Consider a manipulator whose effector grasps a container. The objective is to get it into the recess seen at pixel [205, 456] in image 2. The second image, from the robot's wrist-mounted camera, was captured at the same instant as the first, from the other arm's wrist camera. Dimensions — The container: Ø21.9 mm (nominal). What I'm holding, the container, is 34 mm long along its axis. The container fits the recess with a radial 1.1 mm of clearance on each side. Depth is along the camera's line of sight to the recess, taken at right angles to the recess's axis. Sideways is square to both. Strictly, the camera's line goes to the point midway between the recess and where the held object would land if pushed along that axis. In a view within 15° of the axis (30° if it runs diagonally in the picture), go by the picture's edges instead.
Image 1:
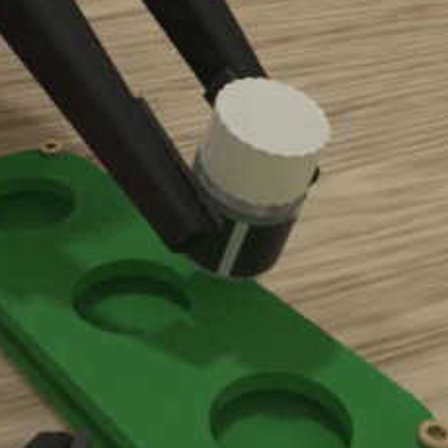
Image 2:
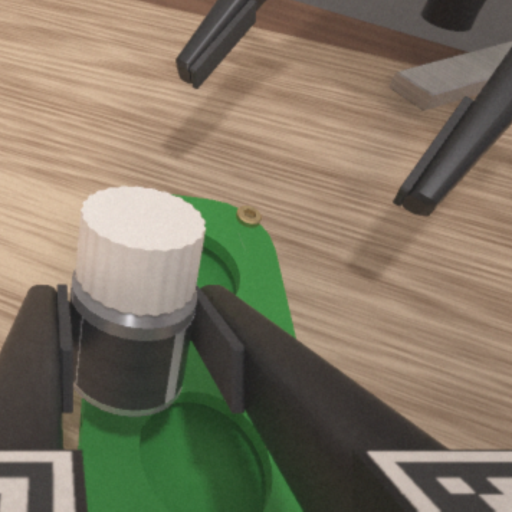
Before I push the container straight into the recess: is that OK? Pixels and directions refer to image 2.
No. Swing the container's rear end 7° right and 16° toward the camera, pivoting on its bottom. Shift the container 18.3 mm right and 1.6 mm toward the camera. Then push it straight in.

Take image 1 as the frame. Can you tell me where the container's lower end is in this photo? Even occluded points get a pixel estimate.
(223, 245)

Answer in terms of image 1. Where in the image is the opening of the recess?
(132, 294)

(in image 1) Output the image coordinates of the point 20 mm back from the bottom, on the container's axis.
(251, 172)

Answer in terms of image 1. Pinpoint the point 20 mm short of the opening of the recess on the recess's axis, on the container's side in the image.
(131, 209)

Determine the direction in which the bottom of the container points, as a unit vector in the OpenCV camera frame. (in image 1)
[-0.24, 0.74, 0.63]

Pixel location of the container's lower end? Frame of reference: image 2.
(122, 375)

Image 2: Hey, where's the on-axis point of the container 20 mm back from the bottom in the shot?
(133, 285)

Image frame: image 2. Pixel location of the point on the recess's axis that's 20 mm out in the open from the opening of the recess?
(230, 401)

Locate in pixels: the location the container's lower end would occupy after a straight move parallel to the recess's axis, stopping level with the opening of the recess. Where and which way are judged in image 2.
(115, 401)

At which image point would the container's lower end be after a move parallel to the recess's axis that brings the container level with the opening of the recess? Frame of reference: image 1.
(221, 283)
